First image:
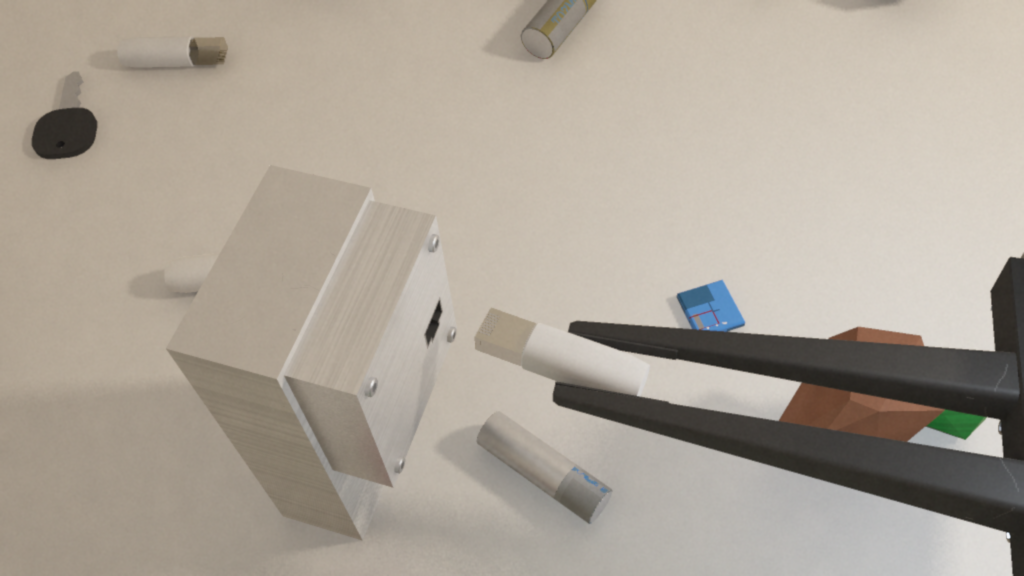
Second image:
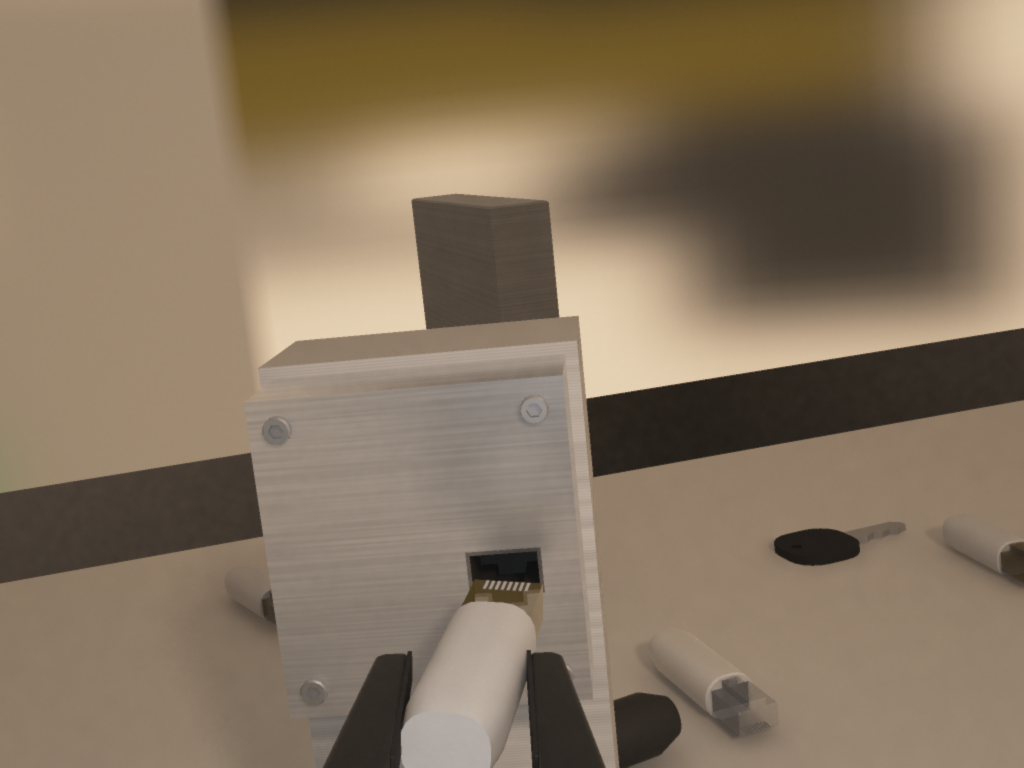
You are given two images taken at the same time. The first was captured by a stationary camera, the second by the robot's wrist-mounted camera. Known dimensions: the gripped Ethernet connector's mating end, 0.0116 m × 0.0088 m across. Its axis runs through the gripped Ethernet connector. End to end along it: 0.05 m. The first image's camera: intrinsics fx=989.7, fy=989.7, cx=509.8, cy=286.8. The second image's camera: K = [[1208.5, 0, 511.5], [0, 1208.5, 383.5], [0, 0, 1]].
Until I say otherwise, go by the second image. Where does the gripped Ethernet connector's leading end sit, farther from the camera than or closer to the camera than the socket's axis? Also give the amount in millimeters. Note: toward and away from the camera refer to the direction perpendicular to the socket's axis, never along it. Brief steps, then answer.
The second image: leading end at (509, 599), socket at (505, 572)
The first image: leading end at (482, 328), socket at (433, 322)
Let g be the gap along the axis, d the offset away from the second image's camera, and s the offset to the right in the second image
s ≈ 1.5 mm
In the second image it looks 4.2 mm out along the axis: 0.36 g + 0.93 d - 0.01 s = 4.2
In the first image it looks 14.4 mm out along the axis: 0.96 g + 0.19 d + 0.18 s = 14.4
Solving: g = 15.0 mm, d = -1.3 mm
So: 1.3 mm closer
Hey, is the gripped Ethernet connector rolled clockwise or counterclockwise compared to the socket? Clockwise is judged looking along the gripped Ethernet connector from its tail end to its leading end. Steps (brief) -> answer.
Across its leading end, its midline runs from (475, 597) to (543, 601)
Matched to the socket, that would run from (475, 600) to (542, 598)
So it's rolled about 5° clockwise
So: clockwise
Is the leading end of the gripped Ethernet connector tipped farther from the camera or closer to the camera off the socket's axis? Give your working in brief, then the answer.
If it were straight, the gripped Ethernet connector would be seen about 22° from end-on
It's seen about 25° from end-on
Its tail end leans 25 - 22 = 3° farther from the camera, so its leading end points closer to the camera
So: closer
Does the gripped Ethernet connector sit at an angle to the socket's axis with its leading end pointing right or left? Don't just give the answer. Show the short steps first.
Leading end at (509, 599)
30 mm back along its center line: (474, 681)
If it were straight, that would be at (495, 678)
The difference has a component of 19.8 px left
At about 6.91 px/mm, that's 19.8 / 6.91 = 2.9 mm
Its tail end leans asin(2.9 / 30) = 6° that way, so its leading end points right
So: right
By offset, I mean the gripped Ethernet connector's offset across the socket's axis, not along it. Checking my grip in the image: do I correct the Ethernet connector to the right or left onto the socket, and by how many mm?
Left, 1.5 mm
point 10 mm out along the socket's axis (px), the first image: (465, 330)
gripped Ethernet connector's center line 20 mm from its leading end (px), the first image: (545, 350)
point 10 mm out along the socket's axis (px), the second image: (501, 593)
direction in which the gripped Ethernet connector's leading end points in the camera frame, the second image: [0.16, -0.22, 0.96]
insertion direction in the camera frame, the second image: [0.06, -0.21, 0.98]
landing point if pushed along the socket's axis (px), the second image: (514, 567)
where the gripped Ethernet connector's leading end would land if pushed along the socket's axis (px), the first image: (435, 316)
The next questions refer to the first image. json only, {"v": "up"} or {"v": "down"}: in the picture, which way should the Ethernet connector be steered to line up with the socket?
{"v": "down"}
